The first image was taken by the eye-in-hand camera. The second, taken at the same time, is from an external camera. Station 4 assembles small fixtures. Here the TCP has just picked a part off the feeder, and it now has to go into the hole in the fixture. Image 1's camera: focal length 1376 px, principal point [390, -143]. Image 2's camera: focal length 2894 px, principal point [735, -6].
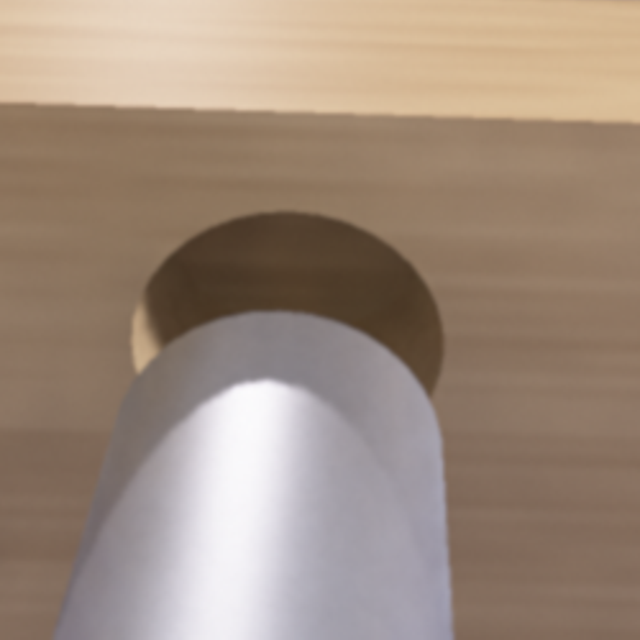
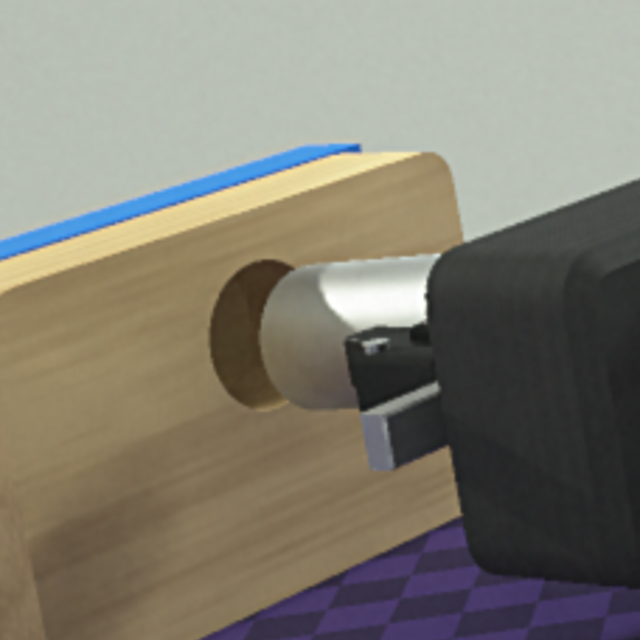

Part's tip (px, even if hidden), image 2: [309, 337]
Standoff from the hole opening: 12.5 mm
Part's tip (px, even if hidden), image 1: [278, 442]
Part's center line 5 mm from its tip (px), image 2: [325, 336]
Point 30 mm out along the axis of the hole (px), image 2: [369, 337]
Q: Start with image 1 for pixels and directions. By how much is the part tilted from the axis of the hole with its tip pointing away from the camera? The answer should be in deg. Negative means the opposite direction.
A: +3.6
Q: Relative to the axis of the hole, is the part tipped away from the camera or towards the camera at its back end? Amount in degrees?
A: 3.6° towards
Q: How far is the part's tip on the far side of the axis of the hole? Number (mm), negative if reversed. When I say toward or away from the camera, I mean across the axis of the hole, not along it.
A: +0.4
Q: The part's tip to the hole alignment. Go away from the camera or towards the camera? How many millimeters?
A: 0.4 mm towards
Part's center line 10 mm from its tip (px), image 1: [269, 523]
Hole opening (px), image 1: [288, 346]
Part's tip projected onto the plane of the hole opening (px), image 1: [288, 350]
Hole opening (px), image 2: [267, 334]
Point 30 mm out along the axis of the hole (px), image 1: [261, 602]
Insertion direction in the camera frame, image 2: [-0.77, 0.05, 0.63]
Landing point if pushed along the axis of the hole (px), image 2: [267, 336]
